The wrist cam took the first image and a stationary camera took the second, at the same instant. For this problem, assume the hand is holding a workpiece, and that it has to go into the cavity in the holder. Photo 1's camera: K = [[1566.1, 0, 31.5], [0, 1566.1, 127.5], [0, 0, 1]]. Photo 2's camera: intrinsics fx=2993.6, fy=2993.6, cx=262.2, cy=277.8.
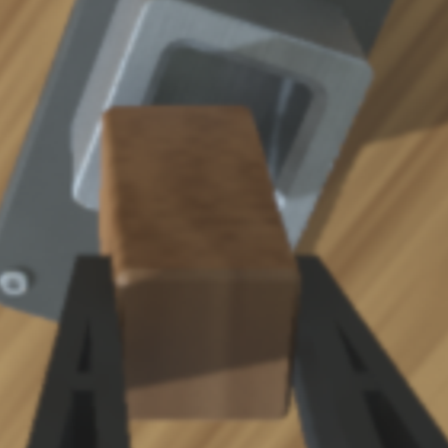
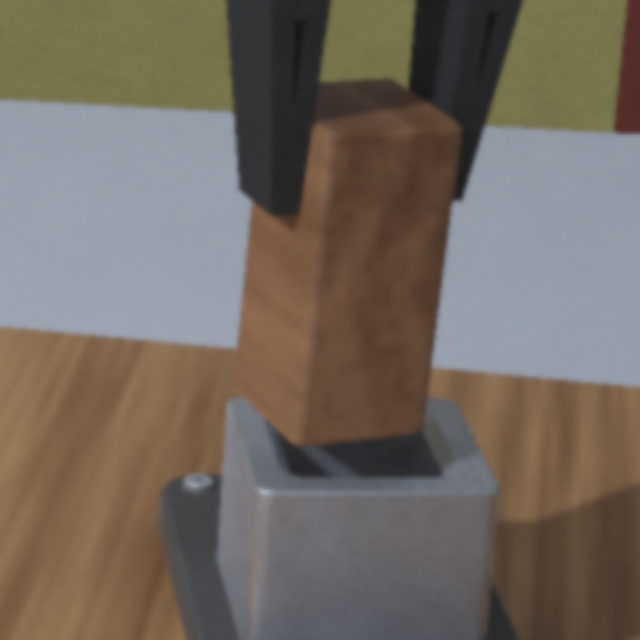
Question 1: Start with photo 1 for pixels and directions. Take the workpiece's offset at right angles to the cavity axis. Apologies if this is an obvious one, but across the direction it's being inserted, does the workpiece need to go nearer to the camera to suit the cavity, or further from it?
nearer
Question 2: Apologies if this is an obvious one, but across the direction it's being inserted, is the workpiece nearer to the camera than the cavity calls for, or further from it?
further
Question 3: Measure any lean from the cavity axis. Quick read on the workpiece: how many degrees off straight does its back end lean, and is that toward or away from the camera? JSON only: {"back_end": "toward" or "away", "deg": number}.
{"back_end": "away", "deg": 2.8}
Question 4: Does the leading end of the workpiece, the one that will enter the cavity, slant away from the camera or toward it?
toward
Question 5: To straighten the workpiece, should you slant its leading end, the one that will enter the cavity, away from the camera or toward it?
away
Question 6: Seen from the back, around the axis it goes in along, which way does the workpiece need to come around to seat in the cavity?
Clockwise
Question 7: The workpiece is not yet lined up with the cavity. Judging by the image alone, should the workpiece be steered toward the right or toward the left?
Toward the right
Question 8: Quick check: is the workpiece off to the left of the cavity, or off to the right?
It's off to the left.
